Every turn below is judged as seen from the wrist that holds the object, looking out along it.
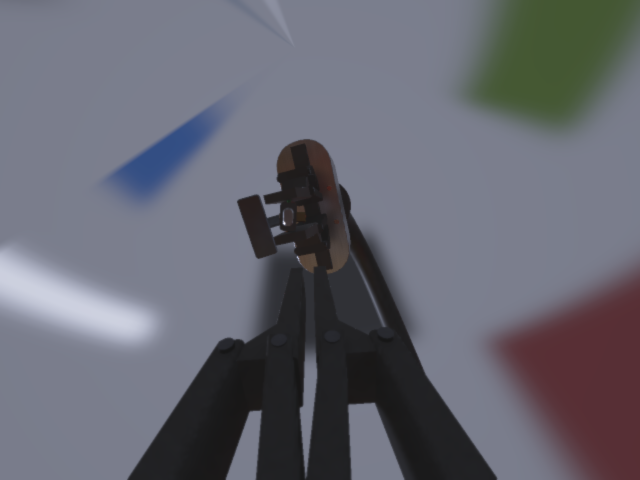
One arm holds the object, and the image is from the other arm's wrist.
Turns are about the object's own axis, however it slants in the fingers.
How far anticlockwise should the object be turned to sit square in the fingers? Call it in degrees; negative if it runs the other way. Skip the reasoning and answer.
-15

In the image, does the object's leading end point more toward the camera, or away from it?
Toward
